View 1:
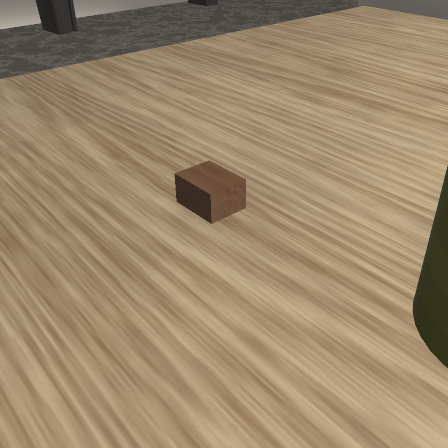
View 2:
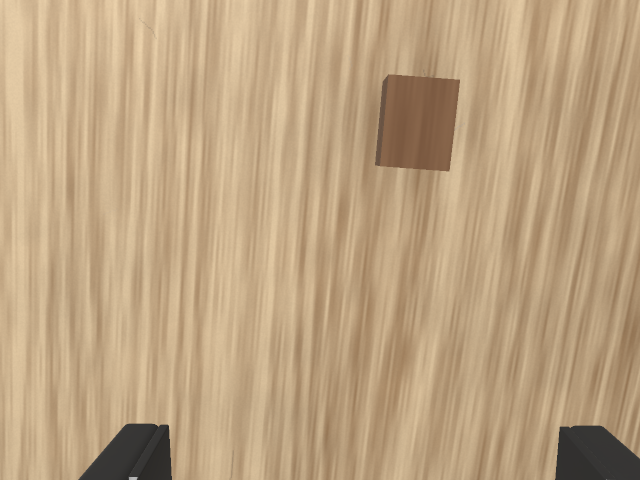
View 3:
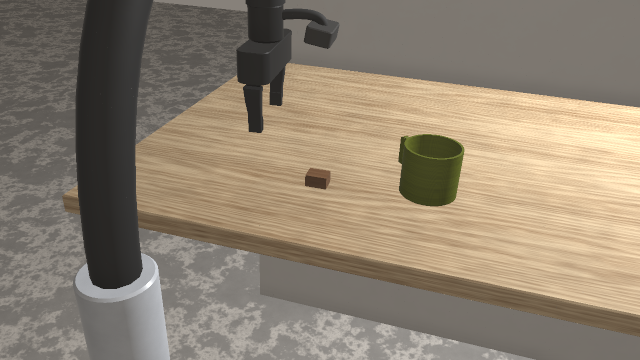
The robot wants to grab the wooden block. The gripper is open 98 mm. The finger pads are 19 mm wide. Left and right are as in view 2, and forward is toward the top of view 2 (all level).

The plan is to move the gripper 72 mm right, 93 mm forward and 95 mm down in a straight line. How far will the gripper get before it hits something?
About 127 mm
